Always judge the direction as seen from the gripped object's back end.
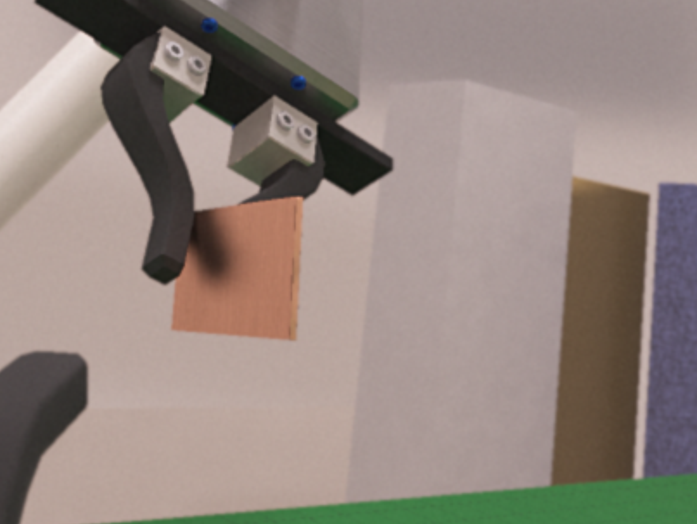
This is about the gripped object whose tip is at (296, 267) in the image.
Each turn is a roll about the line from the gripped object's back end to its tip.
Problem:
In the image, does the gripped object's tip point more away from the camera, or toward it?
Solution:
Toward

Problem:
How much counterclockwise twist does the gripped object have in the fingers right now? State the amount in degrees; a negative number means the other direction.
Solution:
-20

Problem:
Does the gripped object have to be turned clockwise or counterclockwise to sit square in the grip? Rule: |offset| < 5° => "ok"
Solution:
Counterclockwise
